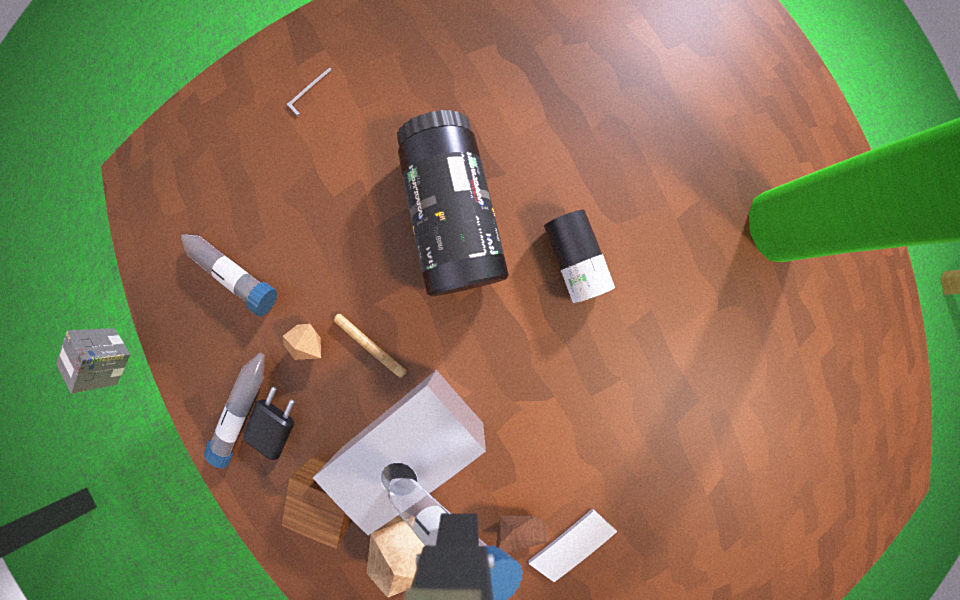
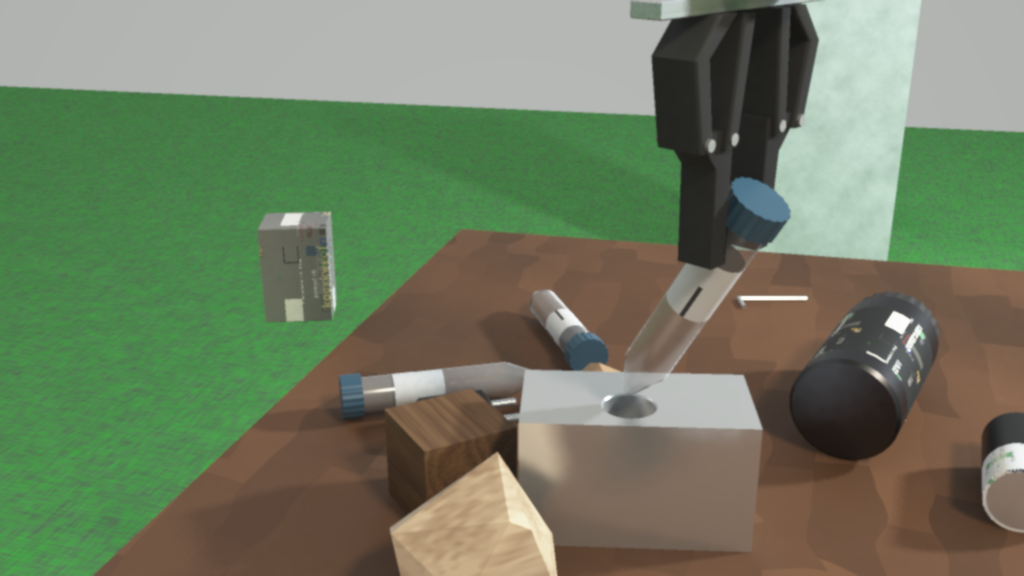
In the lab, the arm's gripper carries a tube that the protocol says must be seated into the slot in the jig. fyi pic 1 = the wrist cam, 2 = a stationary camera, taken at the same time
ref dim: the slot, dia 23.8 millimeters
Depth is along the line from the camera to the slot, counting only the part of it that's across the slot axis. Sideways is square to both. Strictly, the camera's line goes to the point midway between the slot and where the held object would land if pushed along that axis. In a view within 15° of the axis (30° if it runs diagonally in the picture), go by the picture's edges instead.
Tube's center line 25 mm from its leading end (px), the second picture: (653, 354)
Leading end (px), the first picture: (394, 482)
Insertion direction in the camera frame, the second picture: [0.00, 0.94, 0.35]
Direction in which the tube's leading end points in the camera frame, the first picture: [-0.52, 0.03, 0.85]
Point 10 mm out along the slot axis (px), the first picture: (395, 486)
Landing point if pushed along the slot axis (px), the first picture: (396, 478)
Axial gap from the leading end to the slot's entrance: 6.3 mm
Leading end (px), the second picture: (627, 391)
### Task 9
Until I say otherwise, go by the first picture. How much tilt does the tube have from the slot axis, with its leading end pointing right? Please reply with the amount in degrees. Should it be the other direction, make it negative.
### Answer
-27
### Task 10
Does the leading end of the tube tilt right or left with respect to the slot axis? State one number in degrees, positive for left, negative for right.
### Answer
27
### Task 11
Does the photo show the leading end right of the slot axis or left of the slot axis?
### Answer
Left
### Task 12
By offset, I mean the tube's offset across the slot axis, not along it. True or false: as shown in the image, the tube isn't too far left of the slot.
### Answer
False
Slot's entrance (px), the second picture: (629, 405)
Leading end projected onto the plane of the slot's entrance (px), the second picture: (627, 403)
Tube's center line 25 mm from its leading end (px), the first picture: (408, 498)
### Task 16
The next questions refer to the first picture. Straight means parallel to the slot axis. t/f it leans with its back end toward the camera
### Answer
true
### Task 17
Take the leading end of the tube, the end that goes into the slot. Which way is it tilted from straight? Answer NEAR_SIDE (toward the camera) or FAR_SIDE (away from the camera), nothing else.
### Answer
FAR_SIDE
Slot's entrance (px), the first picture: (398, 479)
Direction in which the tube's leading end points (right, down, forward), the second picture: [-0.37, 0.70, 0.62]
